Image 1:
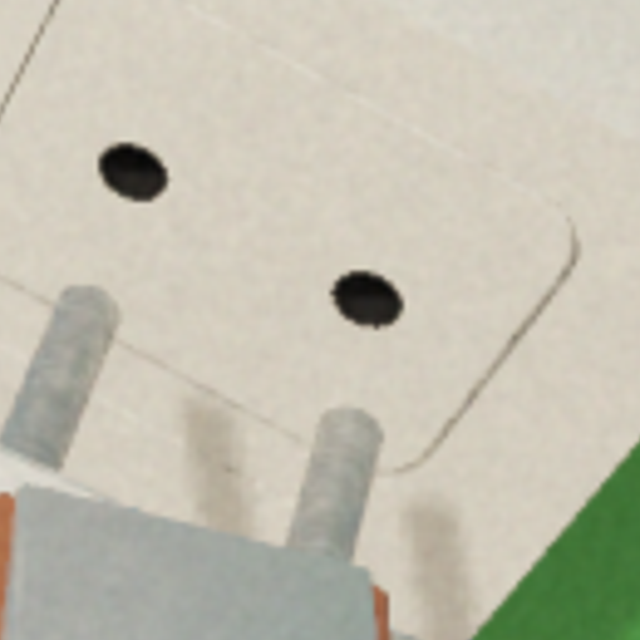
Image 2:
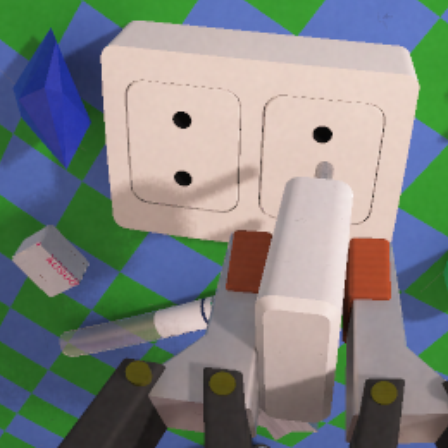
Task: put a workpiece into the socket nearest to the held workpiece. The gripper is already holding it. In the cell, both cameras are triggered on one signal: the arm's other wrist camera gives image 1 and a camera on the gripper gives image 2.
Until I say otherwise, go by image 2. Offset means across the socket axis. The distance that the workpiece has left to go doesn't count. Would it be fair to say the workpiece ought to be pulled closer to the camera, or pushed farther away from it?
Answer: pulled
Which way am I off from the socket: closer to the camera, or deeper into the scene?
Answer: Deeper into the scene.
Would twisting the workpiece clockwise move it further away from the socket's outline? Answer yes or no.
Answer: No
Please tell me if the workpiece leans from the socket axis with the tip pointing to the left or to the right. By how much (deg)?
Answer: right, 4 degrees
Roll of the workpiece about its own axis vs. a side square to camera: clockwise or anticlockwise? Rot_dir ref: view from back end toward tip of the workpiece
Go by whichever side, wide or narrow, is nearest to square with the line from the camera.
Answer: anticlockwise
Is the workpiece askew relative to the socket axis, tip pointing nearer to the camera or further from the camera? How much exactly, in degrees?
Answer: nearer, 3 degrees
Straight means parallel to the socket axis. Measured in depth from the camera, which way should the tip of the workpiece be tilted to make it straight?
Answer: Away from the camera
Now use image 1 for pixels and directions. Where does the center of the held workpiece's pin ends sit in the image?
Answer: (222, 363)
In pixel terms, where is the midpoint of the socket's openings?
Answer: (249, 236)
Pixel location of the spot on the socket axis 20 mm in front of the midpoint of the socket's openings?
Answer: (167, 435)
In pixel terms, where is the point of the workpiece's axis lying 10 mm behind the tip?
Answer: (181, 483)
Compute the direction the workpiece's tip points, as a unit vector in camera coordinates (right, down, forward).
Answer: [0.25, -0.56, 0.79]
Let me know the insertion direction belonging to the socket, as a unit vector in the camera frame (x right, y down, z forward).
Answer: [0.27, -0.48, 0.83]
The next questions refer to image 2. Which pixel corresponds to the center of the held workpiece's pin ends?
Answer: (323, 197)
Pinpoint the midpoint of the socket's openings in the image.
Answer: (319, 164)
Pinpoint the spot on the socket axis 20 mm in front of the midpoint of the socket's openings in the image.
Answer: (317, 207)
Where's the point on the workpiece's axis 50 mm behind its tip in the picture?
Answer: (298, 351)
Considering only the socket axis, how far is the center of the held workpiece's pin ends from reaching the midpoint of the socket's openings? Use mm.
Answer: 13.6 mm
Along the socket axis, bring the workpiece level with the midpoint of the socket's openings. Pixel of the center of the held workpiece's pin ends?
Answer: (324, 169)
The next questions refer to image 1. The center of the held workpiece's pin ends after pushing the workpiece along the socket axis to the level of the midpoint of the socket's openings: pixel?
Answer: (275, 232)
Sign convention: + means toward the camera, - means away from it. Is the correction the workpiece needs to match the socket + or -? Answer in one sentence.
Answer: The correction is -.
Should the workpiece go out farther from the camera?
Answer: Yes
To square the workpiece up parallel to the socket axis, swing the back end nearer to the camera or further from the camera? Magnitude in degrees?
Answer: nearer, 4 degrees
